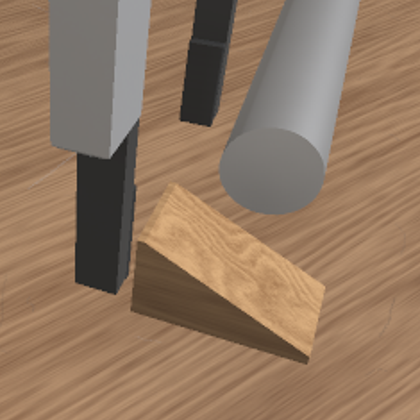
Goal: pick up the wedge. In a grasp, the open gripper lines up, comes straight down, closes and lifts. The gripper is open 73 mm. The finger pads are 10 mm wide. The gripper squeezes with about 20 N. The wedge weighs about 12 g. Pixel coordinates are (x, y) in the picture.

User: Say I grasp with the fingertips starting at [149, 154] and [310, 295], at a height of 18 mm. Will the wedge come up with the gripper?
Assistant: No
